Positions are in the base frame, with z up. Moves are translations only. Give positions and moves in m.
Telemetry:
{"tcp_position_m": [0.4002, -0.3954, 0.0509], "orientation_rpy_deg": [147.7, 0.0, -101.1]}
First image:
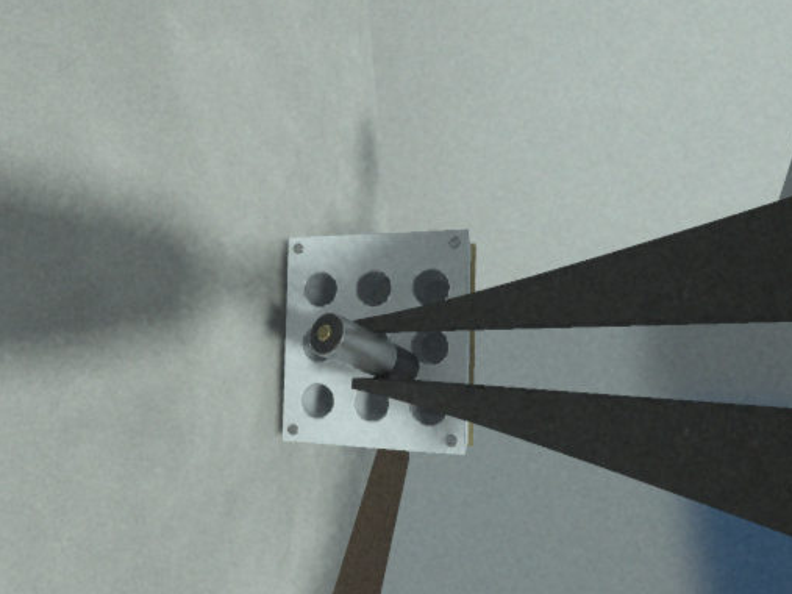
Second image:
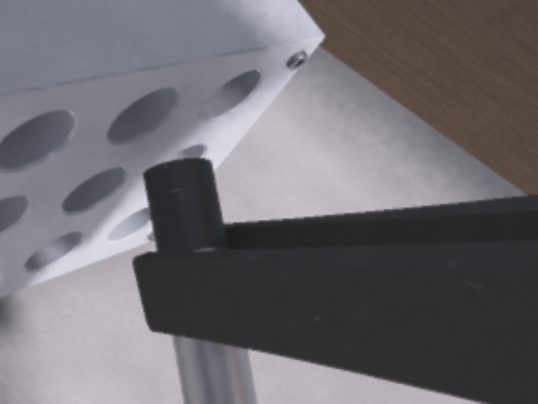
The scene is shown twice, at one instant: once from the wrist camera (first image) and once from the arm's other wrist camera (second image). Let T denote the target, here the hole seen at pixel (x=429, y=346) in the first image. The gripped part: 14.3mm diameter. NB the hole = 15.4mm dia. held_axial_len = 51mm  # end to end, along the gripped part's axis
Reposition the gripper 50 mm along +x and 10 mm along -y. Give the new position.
[0.4502, -0.4054, 0.0509]
